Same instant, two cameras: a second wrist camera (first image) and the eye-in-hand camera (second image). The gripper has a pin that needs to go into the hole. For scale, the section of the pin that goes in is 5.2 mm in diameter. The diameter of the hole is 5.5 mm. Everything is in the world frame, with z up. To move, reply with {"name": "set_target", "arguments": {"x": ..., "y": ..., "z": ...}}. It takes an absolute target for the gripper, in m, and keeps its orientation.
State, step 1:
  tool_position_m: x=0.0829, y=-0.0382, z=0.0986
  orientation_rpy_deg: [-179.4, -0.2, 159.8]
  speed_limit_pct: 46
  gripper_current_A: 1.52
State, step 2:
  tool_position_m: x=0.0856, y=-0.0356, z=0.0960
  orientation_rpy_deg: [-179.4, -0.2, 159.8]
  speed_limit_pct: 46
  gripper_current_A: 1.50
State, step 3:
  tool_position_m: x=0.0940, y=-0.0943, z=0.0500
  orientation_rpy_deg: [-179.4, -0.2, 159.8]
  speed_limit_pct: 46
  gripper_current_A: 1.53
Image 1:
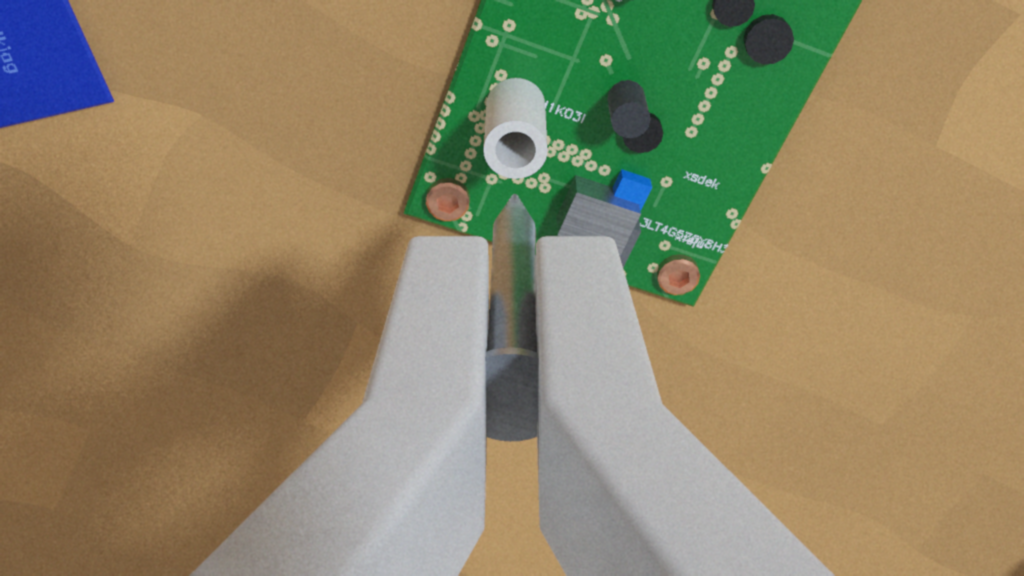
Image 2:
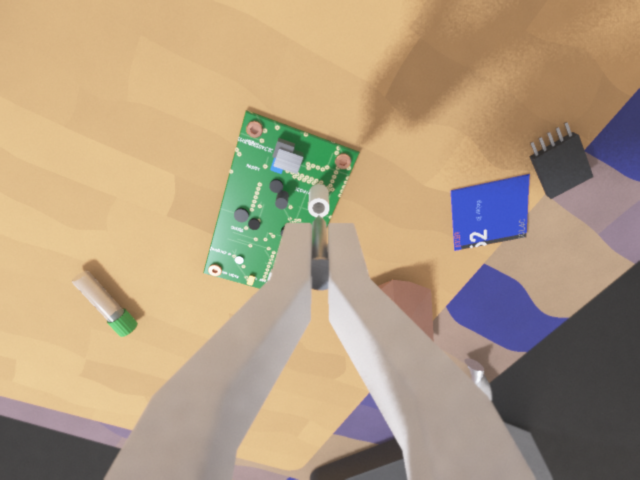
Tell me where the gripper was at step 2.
x=0.0856, y=-0.0356, z=0.0960
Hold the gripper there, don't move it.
{"name": "set_target", "arguments": {"x": 0.0940, "y": -0.0943, "z": 0.0500}}
